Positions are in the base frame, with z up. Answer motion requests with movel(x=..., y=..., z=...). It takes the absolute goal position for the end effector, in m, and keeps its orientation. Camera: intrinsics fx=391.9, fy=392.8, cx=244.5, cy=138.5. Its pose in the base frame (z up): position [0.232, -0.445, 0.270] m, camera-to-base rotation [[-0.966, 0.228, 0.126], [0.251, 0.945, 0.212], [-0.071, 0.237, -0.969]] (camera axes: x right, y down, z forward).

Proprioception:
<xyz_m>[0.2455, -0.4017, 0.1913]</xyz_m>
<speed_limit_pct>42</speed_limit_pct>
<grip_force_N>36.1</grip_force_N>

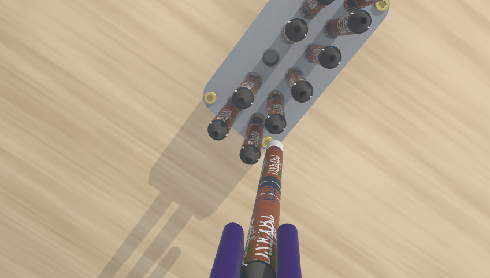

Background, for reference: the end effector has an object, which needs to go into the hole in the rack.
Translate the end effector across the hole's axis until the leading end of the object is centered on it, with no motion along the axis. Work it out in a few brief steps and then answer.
Now at [0.2455, -0.4017, 0.1913]
Move by [-0.0069, -0.0377, 0.0000]
x: 0.2455 - 0.0069 = 0.2386
y: -0.4017 - 0.0377 = -0.4394
z: 0.1913 + 0.0000 = 0.1913
Answer: movel(x=0.2386, y=-0.4394, z=0.1913)
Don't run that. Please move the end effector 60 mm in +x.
movel(x=0.3055, y=-0.4017, z=0.1913)
